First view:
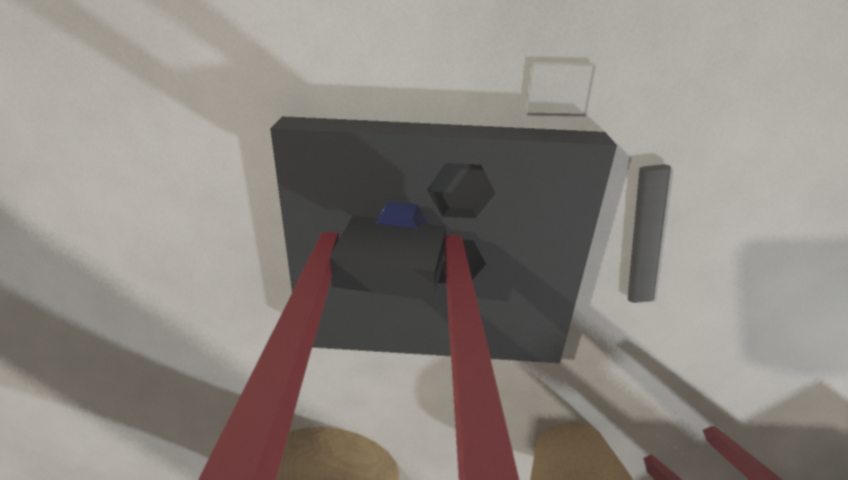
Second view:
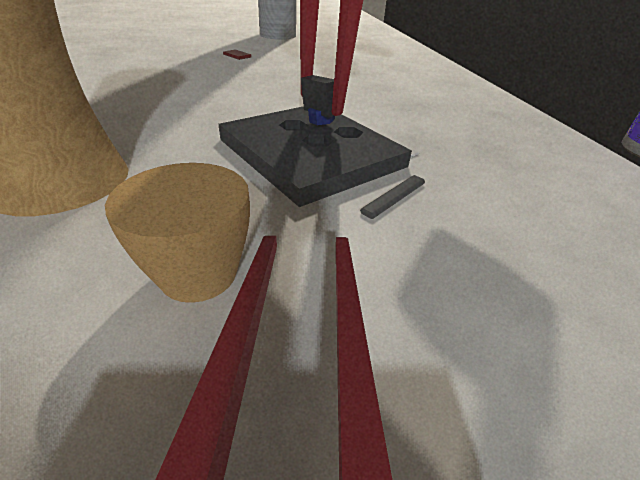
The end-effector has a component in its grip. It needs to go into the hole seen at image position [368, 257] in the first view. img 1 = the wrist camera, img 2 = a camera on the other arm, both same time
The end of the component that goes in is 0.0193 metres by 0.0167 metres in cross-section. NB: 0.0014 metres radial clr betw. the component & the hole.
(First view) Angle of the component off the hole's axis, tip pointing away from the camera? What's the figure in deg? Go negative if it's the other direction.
-5
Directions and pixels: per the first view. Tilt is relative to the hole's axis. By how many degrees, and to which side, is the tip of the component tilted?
7° to the right
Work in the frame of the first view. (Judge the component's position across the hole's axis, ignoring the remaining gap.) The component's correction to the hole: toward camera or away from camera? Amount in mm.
Away from camera, 19.1 mm.
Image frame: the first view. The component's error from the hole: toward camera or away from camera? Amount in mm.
Toward camera, 19.1 mm.
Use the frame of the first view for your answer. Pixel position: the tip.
x=403, y=223
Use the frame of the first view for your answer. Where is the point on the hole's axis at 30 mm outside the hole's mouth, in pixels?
x=354, y=312
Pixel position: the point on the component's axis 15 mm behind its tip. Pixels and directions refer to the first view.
x=393, y=249
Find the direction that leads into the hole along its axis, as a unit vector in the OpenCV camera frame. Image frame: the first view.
[0.06, -0.51, 0.86]
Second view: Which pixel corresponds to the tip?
x=322, y=121
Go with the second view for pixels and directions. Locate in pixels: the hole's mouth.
x=293, y=125
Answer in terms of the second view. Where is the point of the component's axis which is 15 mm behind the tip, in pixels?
x=320, y=100
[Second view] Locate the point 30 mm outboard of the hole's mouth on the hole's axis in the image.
x=293, y=83
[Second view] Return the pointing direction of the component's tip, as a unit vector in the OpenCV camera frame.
[0.07, 0.82, 0.57]
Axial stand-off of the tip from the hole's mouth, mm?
4.0 mm
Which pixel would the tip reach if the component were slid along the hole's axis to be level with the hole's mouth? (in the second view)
x=322, y=126
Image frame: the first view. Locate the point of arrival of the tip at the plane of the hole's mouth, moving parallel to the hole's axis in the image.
x=404, y=217
